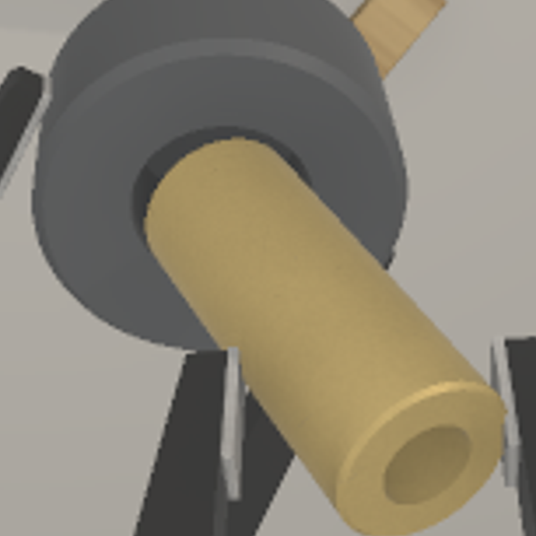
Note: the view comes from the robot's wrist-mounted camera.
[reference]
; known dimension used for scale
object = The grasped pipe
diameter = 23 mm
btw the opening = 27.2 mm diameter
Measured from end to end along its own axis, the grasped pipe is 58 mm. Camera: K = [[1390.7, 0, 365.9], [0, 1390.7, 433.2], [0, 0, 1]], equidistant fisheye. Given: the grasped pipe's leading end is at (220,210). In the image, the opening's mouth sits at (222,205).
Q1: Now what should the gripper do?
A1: Swing the grasped pipe's back end 21 degrees left, pivoting on its leading end. Move the grasped pipe 2.9 mm to the far side. Then push it straight in.
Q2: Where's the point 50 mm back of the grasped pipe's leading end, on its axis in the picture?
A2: (391,421)
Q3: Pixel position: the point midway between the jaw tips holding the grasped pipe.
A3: (366,361)
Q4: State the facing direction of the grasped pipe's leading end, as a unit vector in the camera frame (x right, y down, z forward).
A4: [-0.48, -0.61, 0.64]
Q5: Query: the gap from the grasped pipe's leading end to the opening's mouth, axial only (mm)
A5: 5.5 mm
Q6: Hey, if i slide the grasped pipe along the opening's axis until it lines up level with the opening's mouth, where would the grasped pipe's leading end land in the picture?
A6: (219,189)
